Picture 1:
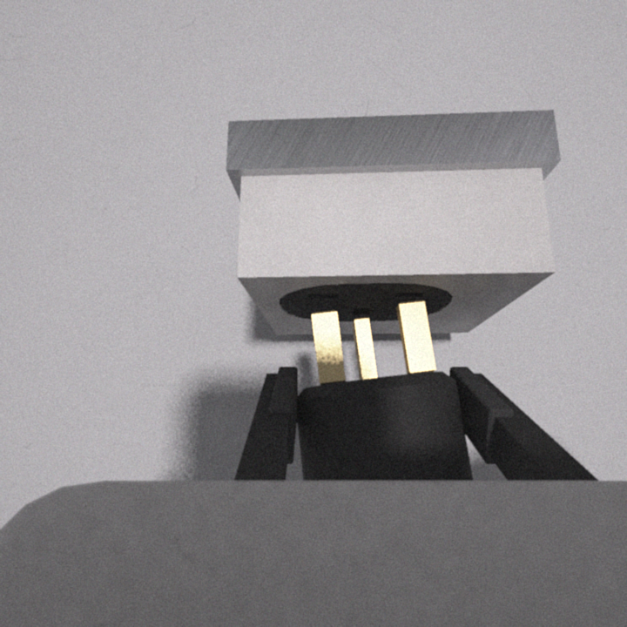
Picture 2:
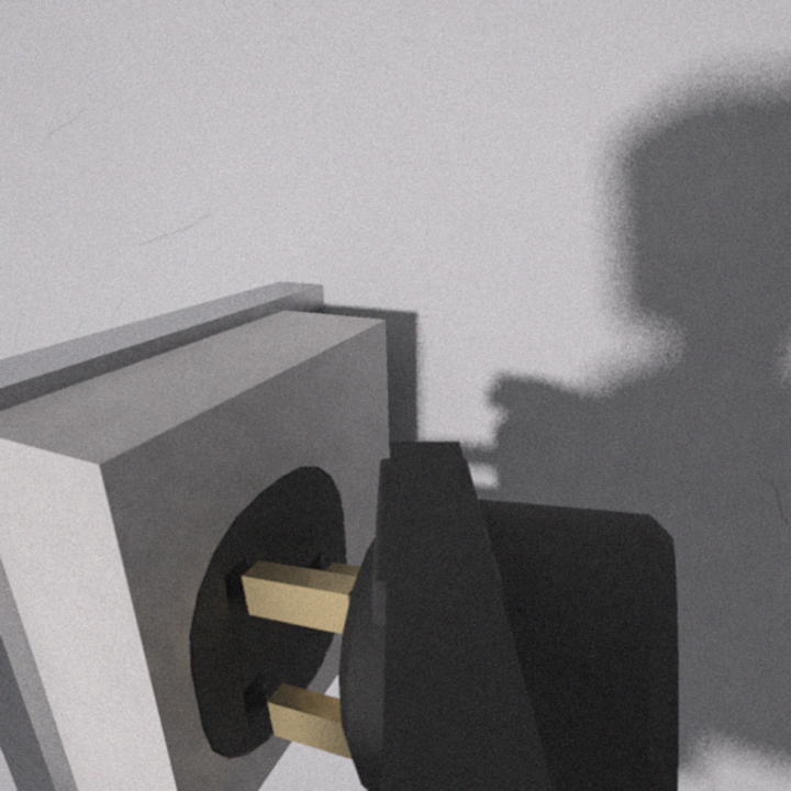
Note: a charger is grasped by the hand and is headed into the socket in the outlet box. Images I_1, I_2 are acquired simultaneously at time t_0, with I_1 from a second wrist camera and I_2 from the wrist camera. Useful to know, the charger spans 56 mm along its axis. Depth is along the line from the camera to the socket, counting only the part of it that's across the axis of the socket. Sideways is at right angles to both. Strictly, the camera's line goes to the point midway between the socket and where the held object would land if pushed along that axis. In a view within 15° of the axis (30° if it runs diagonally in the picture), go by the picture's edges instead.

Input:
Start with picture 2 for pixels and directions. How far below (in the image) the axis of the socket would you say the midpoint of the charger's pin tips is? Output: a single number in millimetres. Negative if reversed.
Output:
0.1
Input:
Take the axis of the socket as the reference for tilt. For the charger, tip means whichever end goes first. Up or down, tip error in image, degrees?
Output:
Down 6°
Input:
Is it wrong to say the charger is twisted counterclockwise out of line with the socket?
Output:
Yes
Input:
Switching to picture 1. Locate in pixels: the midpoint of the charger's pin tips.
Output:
(362, 315)
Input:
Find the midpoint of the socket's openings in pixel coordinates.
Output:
(363, 305)
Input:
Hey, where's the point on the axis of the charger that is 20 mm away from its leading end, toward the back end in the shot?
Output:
(373, 388)
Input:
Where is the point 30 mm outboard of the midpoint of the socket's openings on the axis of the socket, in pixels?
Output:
(366, 417)
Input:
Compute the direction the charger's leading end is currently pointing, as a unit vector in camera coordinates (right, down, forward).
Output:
[-0.12, -0.97, 0.20]
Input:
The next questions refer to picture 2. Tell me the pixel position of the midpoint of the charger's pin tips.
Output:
(298, 610)
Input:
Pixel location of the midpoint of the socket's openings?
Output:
(284, 605)
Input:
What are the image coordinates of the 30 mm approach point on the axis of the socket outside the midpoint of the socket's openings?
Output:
(453, 664)
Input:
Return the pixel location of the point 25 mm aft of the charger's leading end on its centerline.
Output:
(441, 639)
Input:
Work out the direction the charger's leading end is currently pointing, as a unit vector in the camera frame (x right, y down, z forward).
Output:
[-0.91, -0.01, 0.41]
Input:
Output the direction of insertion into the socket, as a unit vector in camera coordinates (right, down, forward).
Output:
[-0.90, -0.14, 0.41]
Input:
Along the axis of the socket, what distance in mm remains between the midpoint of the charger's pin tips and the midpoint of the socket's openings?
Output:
2.7 mm
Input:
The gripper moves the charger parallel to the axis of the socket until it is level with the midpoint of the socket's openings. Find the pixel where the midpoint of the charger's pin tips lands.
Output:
(285, 606)
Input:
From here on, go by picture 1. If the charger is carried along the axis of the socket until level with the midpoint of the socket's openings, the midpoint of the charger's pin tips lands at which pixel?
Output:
(362, 305)
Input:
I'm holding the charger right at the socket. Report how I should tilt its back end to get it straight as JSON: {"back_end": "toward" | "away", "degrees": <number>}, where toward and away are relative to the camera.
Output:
{"back_end": "toward", "degrees": 3}
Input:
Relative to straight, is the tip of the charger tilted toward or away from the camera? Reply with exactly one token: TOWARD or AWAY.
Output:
TOWARD
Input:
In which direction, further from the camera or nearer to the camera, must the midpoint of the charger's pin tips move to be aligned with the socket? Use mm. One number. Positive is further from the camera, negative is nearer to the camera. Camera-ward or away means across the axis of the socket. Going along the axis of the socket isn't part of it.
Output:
-0.1
